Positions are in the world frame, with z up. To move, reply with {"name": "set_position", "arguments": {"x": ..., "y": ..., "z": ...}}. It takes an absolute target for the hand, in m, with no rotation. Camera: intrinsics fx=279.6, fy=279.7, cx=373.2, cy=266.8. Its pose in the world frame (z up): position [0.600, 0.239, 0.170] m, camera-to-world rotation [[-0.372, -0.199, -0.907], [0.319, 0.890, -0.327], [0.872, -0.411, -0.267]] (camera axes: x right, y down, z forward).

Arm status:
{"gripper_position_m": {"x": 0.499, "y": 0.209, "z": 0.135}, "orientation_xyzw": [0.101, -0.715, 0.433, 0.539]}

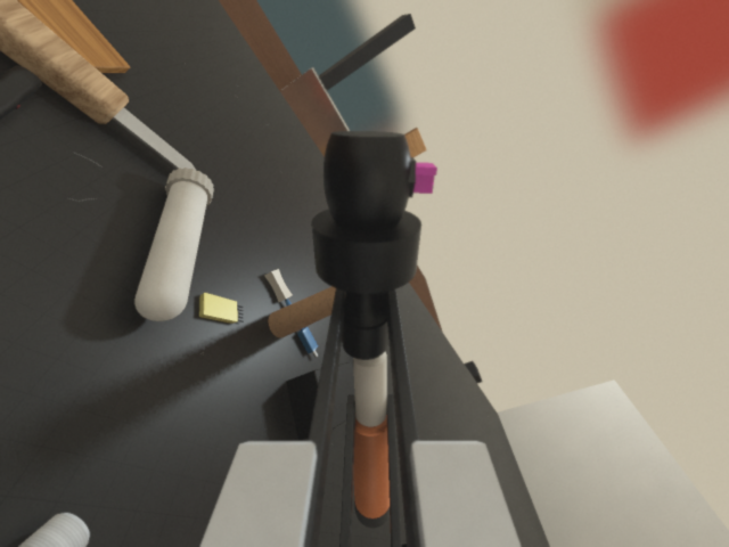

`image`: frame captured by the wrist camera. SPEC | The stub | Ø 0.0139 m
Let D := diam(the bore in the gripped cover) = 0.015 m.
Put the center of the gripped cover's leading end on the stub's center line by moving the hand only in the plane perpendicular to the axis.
{"name": "set_position", "arguments": {"x": 0.497, "y": 0.209, "z": 0.136}}
